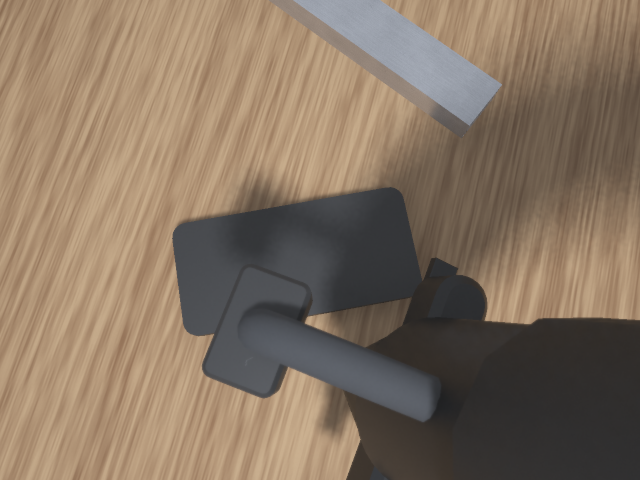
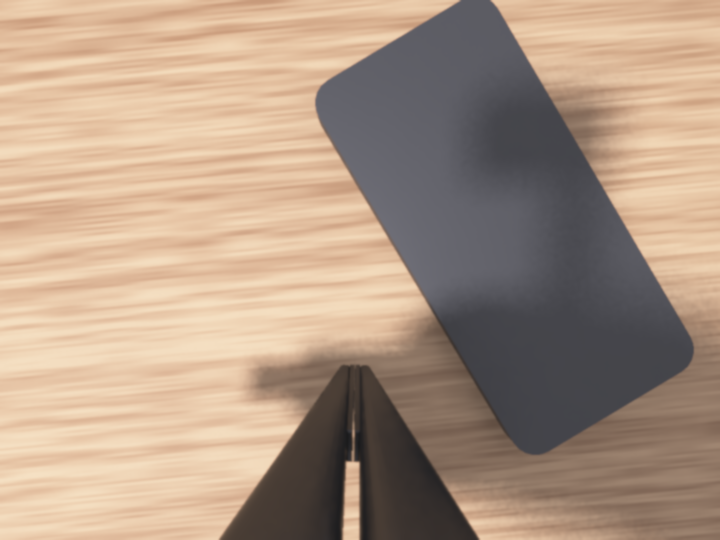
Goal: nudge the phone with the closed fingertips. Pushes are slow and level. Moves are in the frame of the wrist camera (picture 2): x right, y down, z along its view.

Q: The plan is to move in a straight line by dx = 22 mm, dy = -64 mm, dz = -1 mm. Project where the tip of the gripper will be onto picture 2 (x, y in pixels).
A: [419, 190]

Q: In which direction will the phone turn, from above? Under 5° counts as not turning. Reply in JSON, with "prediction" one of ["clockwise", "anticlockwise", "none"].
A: {"prediction": "clockwise"}
